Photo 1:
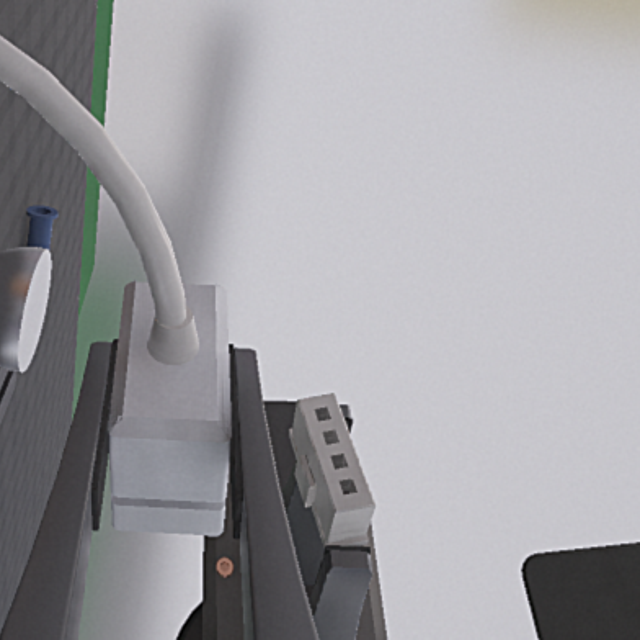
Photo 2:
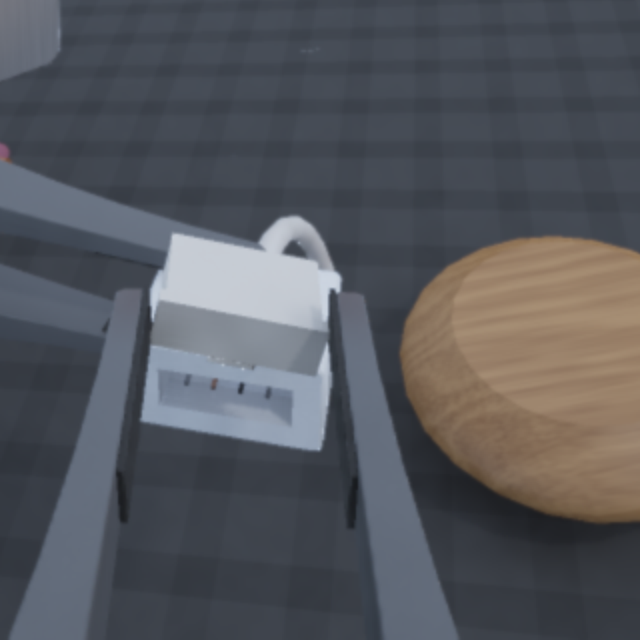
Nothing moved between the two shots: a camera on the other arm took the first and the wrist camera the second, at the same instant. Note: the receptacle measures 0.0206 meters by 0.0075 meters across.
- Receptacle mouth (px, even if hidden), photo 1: (170, 448)
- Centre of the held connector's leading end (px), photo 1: (335, 449)
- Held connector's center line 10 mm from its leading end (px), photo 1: (328, 475)
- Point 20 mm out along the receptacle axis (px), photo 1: (168, 519)
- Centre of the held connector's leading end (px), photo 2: (239, 266)
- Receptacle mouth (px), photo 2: (224, 397)
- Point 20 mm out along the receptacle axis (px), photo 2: (193, 511)
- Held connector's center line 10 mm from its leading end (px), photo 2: (239, 315)
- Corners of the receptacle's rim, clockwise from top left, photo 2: (157, 368), (292, 390), (291, 427), (159, 405)
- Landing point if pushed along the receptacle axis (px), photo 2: (242, 256)
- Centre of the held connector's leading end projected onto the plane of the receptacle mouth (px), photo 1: (336, 441)

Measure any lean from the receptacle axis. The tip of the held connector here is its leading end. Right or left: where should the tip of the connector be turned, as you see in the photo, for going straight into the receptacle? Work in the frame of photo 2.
right

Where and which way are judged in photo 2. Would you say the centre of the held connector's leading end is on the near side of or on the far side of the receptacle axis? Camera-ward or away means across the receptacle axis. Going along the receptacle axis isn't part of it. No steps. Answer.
Near side

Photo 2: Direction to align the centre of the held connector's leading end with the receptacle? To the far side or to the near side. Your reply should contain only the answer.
Far side

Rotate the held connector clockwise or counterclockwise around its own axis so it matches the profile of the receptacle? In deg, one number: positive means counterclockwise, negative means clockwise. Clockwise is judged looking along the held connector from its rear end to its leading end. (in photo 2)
+13

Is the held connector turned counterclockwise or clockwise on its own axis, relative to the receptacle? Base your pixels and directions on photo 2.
Clockwise

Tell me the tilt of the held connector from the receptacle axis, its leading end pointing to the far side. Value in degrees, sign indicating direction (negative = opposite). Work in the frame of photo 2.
+4

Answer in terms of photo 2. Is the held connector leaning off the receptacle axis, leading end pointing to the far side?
Yes

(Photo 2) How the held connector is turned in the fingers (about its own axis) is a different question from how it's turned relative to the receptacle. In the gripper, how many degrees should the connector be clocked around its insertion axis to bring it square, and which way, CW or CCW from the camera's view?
13° CCW

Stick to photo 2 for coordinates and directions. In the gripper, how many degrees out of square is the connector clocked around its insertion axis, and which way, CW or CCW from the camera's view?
13° CW
